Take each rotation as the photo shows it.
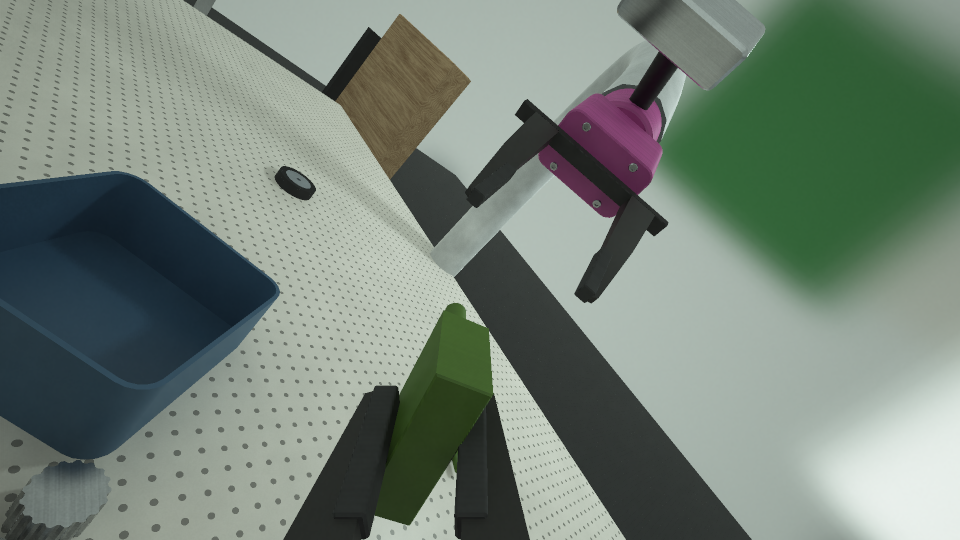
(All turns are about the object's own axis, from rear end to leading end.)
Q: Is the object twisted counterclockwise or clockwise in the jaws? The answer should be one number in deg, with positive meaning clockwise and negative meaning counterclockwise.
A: 26
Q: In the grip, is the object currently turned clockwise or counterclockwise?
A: Clockwise
